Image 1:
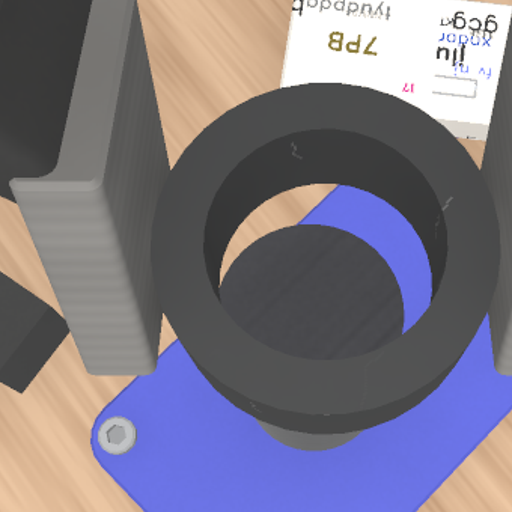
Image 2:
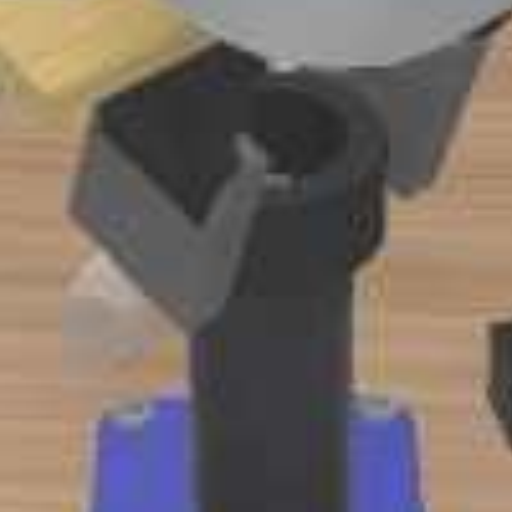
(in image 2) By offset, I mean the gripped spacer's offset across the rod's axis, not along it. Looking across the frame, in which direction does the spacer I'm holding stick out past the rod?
To the left.
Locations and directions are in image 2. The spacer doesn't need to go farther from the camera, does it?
Yes, it does.
